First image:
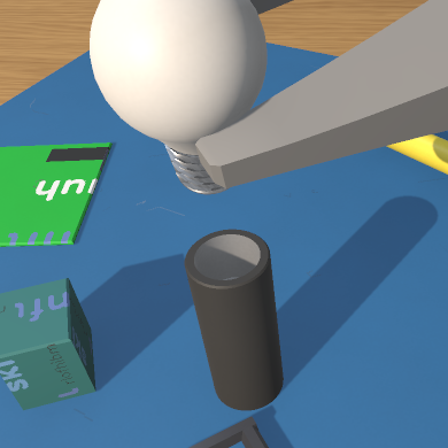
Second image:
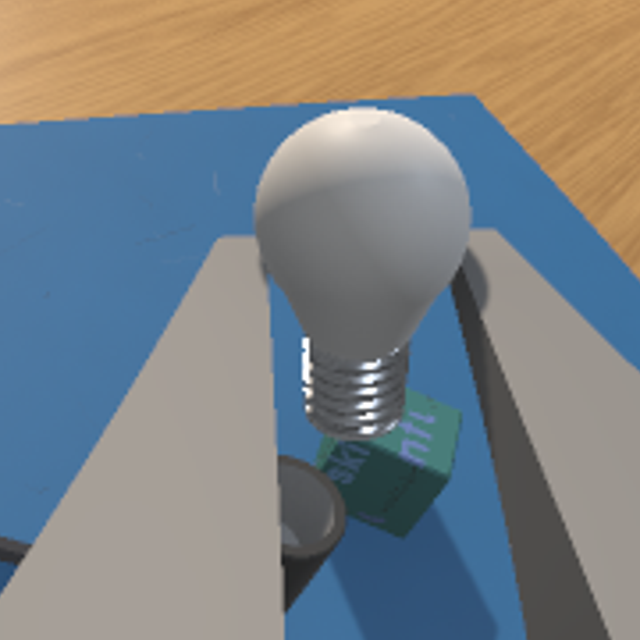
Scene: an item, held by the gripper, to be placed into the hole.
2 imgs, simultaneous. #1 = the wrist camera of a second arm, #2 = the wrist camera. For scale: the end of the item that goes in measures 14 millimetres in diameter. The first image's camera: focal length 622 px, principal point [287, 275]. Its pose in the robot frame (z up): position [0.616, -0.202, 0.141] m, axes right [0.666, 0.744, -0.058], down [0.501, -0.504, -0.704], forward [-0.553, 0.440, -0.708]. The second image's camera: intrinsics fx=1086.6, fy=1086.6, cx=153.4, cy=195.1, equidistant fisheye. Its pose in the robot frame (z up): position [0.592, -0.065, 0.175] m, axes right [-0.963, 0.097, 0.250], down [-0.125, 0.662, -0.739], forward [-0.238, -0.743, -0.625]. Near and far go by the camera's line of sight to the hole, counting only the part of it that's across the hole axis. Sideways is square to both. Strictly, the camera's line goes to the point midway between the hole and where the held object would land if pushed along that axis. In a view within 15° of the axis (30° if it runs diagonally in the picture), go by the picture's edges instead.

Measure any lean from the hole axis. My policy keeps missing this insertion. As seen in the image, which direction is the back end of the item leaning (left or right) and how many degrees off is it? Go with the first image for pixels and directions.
Left, 3 degrees
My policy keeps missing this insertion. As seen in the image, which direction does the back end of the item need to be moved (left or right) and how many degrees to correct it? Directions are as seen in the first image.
Right, 3 degrees
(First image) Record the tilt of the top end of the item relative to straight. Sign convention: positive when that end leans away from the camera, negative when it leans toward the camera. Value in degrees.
-21°
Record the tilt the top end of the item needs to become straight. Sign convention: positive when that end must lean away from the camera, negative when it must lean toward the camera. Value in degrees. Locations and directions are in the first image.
21°
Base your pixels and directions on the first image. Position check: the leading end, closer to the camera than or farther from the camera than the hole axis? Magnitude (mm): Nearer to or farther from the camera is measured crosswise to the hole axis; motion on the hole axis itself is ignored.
0.7 mm farther
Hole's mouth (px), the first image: [227, 256]
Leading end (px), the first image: [210, 165]
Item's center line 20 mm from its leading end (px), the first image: [192, 98]
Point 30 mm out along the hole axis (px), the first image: [206, 140]
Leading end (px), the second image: [354, 410]
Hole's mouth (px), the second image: [289, 504]
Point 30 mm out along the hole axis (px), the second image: [366, 380]
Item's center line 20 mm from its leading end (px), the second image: [359, 287]
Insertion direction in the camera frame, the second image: [-0.25, 0.74, 0.63]
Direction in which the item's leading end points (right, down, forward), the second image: [0.07, 0.88, 0.48]
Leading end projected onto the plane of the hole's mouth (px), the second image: [294, 505]
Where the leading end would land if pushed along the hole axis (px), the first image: [226, 254]
